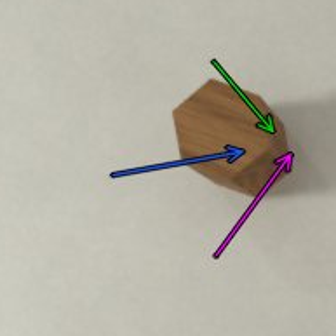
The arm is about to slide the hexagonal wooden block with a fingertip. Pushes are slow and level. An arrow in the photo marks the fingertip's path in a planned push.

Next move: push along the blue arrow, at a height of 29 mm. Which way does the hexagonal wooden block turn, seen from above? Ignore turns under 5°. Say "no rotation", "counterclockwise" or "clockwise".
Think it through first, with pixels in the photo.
The push goes from [112, 175] to [242, 151].
In the photo, it goes mostly right.
The center of mass is at [235, 142]. Projected to the push's height, it's at [231, 138].
The push's line passes below the center of mass.
Pushing right, below the center of mass, turns it counterclockwise.
Answer: counterclockwise
